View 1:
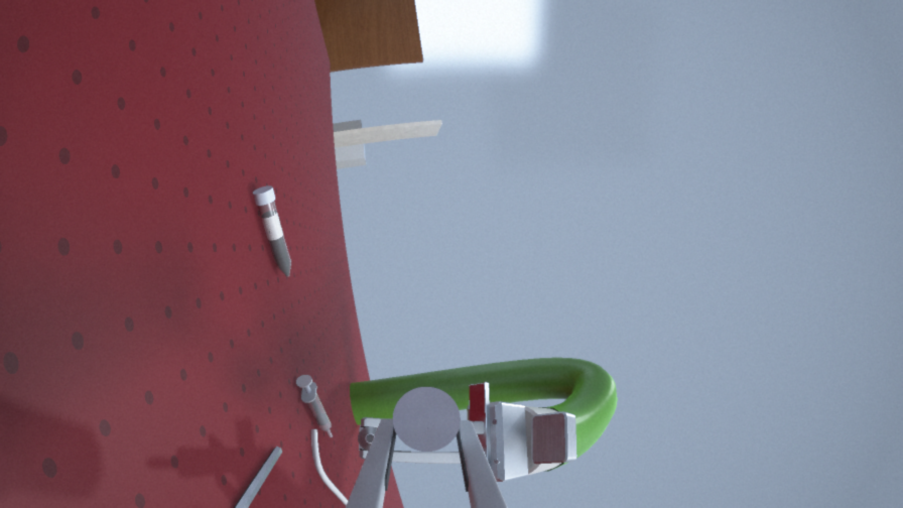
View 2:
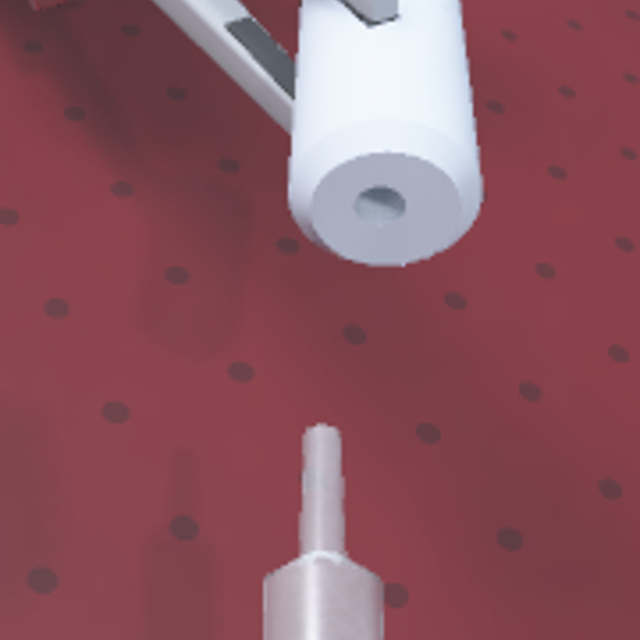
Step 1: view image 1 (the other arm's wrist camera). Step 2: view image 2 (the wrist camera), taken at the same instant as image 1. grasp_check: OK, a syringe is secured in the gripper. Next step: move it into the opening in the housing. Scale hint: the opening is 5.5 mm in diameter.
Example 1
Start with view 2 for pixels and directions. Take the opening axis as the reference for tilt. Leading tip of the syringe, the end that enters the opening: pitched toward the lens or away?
Toward the lens
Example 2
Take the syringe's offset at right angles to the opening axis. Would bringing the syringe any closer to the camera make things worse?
No
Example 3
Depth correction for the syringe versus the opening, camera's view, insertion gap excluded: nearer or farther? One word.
nearer
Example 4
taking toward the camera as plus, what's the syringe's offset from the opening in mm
-25.8 mm
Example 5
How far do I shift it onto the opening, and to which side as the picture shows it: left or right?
6.4 mm to the right
